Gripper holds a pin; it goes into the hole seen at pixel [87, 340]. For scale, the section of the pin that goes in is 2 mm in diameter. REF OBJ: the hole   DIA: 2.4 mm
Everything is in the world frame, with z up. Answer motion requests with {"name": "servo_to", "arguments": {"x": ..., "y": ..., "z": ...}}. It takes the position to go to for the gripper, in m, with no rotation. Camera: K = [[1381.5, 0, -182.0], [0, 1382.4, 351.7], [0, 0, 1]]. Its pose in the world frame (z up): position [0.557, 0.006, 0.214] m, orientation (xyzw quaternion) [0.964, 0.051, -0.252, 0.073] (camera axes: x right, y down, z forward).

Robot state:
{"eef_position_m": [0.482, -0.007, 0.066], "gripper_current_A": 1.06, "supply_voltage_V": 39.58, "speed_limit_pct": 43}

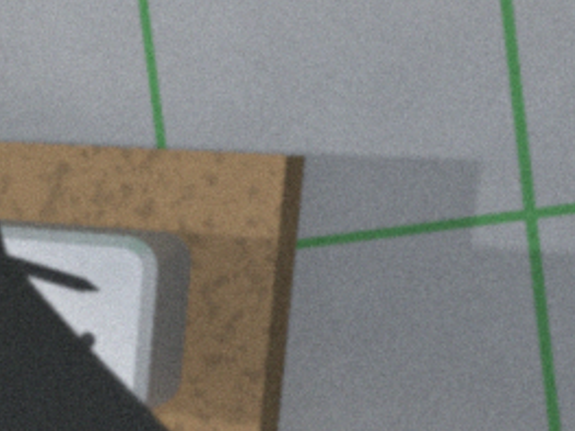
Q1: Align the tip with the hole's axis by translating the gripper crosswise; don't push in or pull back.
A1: {"name": "servo_to", "arguments": {"x": 0.480, "y": -0.014, "z": 0.066}}
